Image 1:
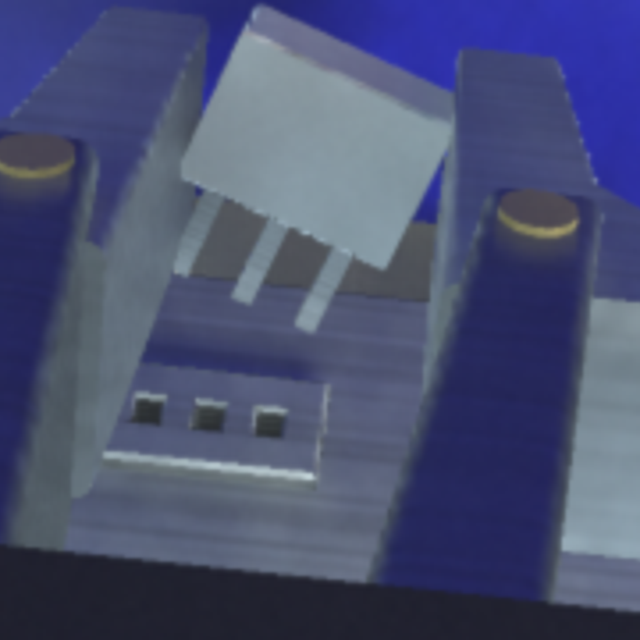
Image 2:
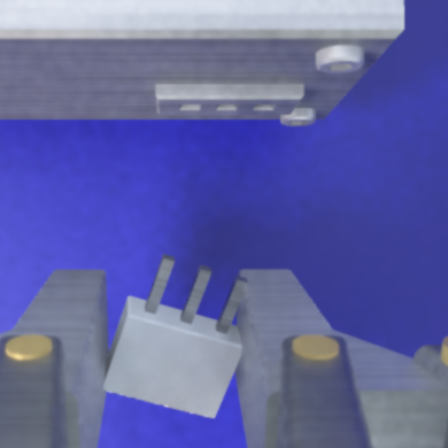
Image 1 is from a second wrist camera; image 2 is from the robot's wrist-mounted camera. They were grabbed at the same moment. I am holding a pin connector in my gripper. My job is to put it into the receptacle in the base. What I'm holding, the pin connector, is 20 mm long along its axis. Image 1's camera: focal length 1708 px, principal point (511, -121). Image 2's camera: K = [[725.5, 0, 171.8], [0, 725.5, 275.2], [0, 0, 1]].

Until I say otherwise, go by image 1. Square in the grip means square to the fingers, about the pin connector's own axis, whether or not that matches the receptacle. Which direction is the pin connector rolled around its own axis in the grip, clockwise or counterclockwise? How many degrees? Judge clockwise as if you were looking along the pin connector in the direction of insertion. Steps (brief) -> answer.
Across its leading end, its midline runs from (169, 263) to (314, 328)
Square in the fingers, that would run from (169, 265) to (315, 326)
So it's rolled about 2° clockwise
So: 2° clockwise
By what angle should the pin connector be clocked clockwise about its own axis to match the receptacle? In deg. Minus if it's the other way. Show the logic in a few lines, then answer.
Across its leading end, its midline runs from (169, 263) to (314, 328)
Matched to the receptacle, that would run from (168, 267) to (315, 323)
So it's rolled about 7° clockwise
So: -7
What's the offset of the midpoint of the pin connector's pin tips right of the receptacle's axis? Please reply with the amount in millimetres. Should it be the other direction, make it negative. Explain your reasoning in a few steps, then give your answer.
Leading end at (242, 296), receptacle at (208, 415)
Gap along the axis ≈ 22.1 mm
Pushed straight in, it lands at (238, 459)
Its miss has a component of 30.4 px right
Scale that way ≈ 12.3 px/mm
Offset = 30.4 / 12.3 = 2.5 mm
So: 2.5
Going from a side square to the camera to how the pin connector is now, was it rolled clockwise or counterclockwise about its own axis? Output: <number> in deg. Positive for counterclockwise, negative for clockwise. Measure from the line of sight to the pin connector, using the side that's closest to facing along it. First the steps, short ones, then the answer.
Across its leading end, its midline runs from (169, 263) to (314, 328)
Square to the camera, that would run from (170, 261) to (314, 330)
So it's rolled about 3° counterclockwise
So: 3
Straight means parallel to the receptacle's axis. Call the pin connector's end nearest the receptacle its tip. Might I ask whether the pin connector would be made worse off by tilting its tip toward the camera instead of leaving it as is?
Yes
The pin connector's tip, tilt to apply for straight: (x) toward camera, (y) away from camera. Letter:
y
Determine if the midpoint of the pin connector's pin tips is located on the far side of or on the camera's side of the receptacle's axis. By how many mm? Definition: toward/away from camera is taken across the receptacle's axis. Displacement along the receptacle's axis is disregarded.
4.1 mm to the camera's side
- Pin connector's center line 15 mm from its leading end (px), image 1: (325, 125)
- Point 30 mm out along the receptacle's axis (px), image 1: (209, 183)
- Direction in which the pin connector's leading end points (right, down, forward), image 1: [-0.43, 0.87, 0.24]
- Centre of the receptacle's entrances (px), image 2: (227, 107)
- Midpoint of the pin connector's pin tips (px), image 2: (205, 268)
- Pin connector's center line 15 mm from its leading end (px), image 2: (169, 362)
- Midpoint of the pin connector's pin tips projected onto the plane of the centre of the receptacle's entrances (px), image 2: (205, 100)
